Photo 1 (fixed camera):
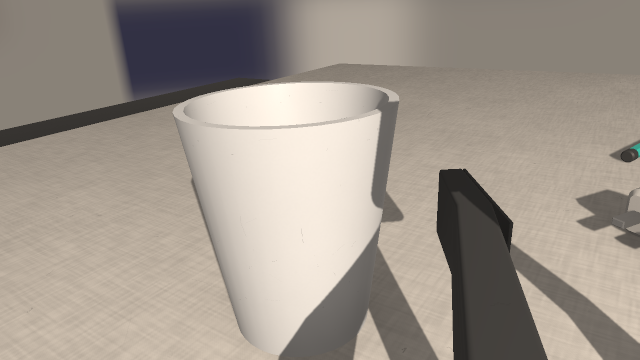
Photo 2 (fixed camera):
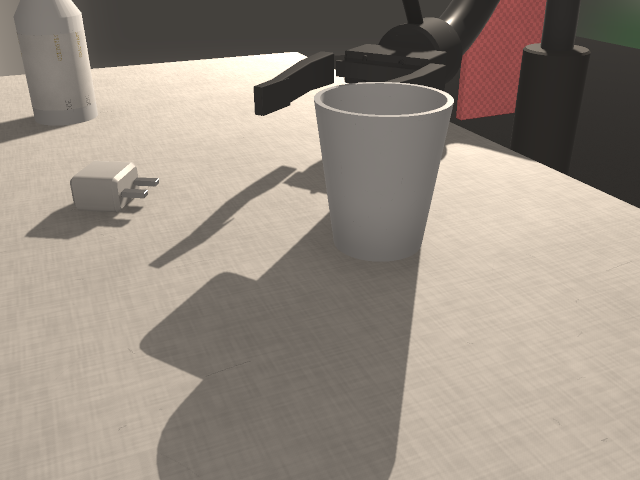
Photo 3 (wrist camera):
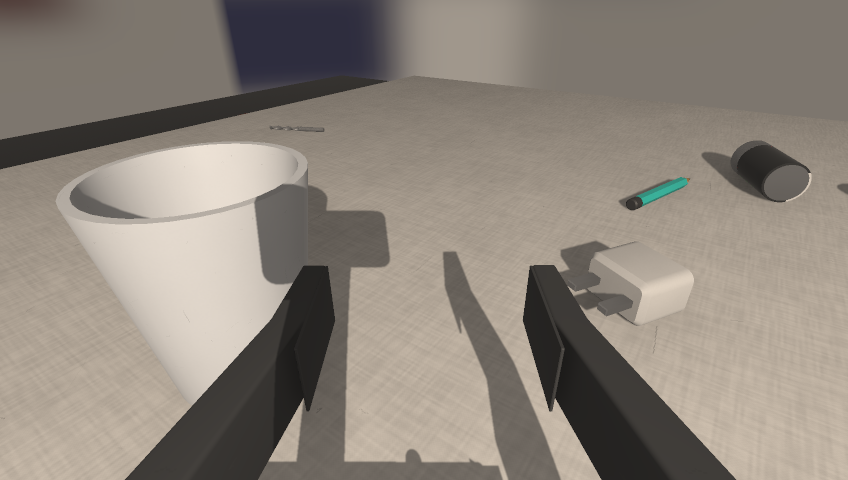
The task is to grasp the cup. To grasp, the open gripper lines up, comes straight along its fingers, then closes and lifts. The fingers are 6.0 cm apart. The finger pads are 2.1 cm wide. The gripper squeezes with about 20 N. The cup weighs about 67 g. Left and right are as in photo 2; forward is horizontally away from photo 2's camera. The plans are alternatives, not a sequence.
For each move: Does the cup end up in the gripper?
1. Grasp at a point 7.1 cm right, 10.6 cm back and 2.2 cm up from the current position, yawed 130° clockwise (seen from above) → No.
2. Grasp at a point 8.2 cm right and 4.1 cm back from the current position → No.
